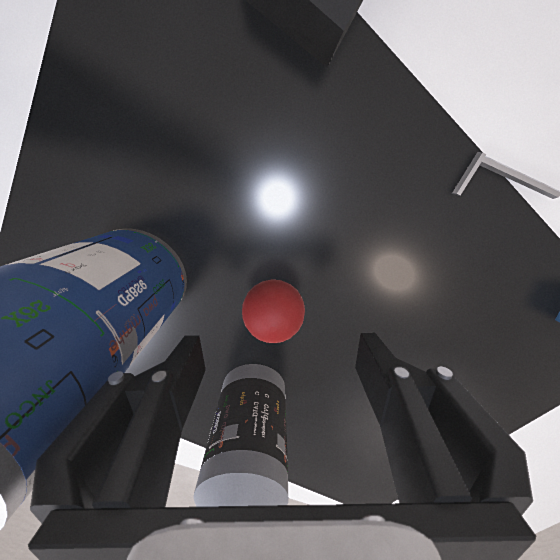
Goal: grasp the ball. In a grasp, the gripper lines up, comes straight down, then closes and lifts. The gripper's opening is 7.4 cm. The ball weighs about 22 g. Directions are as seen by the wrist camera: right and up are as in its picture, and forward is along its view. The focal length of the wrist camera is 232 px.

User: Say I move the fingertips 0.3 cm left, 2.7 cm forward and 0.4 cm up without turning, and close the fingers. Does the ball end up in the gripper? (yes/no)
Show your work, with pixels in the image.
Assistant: Open fingertips: [212, 332] and [337, 330]
Their height above the table: 3.9 cm
Way in: clear.
The fingers overlap it by 0.2 cm from their tips.
They meet a corner or a slope.
That's too steep for friction to hold.
Answer: no

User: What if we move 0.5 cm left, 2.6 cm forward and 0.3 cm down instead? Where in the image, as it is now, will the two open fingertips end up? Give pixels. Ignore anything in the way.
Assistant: [208, 344] and [334, 342]

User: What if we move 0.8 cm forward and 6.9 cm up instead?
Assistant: [208, 214] and [352, 212]
